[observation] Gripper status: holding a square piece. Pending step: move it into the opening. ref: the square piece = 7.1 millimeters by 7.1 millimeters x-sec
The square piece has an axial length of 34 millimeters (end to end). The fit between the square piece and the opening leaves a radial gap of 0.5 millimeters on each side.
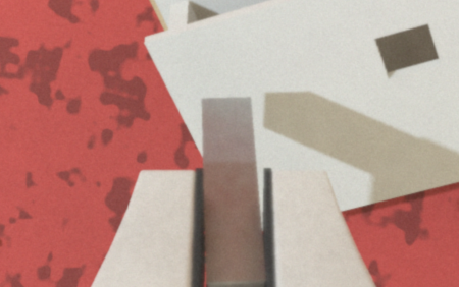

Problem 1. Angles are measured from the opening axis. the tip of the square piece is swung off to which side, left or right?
left
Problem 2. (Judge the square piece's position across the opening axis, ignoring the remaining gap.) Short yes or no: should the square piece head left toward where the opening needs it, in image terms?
No
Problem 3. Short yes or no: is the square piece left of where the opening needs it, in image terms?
Yes
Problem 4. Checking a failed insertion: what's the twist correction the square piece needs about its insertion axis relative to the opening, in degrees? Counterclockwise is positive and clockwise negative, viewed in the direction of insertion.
20°
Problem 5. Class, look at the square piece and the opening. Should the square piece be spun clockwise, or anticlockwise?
anticlockwise
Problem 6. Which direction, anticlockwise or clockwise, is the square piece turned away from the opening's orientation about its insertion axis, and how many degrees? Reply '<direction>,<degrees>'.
clockwise,20
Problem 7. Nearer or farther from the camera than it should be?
farther
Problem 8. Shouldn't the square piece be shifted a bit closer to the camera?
Yes
